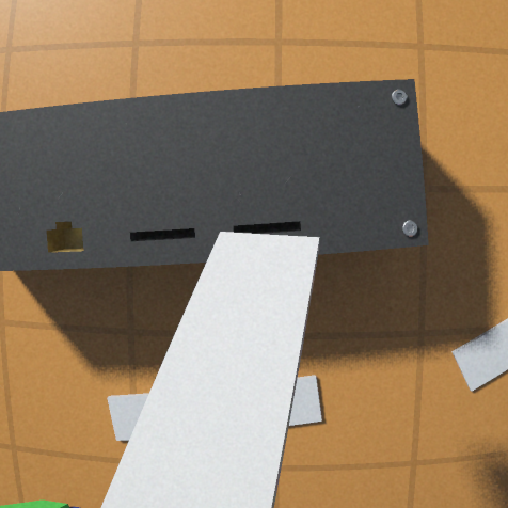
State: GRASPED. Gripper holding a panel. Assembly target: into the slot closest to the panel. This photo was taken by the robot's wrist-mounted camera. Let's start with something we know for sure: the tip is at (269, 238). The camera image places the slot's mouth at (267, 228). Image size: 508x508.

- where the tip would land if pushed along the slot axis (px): (271, 227)

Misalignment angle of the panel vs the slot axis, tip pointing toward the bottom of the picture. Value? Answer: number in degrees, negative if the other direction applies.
-30

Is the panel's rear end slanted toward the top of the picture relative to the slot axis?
no
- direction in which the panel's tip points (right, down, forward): [0.14, -0.45, 0.88]
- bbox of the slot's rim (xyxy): [233, 221, 301, 235]

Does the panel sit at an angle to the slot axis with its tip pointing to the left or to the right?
right

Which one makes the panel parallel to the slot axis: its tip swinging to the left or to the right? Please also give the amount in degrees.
9° left

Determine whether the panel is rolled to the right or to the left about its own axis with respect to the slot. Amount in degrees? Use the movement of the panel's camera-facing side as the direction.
5° right

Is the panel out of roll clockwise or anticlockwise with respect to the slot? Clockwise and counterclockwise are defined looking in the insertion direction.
clockwise
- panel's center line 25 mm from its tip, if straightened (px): (268, 248)
